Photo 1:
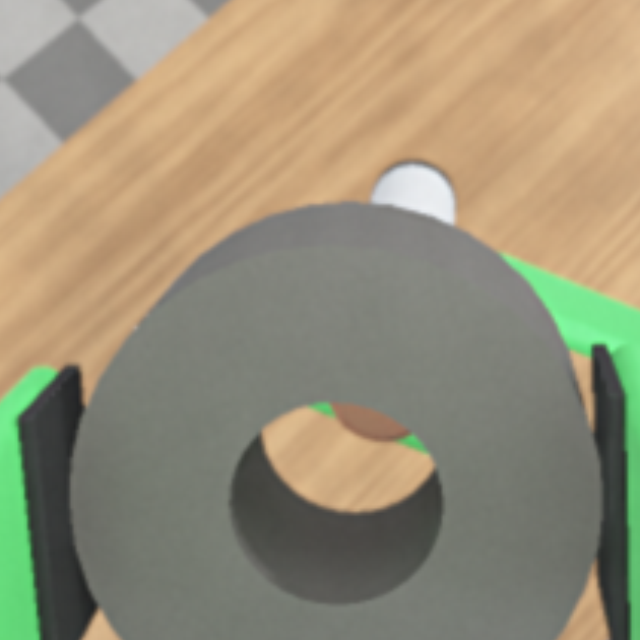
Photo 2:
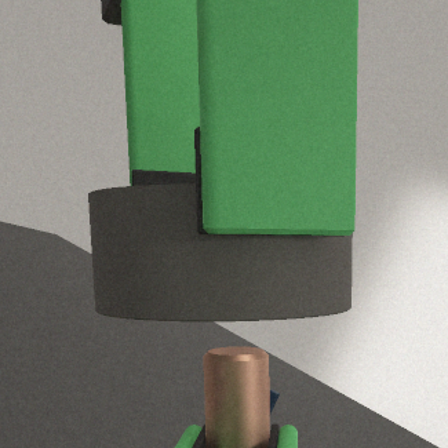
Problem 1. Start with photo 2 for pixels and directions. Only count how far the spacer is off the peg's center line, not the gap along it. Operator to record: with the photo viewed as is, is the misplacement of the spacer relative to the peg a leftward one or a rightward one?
Leftward
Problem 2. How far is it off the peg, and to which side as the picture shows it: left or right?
1.6 mm to the left
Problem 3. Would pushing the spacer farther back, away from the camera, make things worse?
Yes
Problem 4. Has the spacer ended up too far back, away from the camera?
Yes
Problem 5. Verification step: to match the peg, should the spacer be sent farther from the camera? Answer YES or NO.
NO
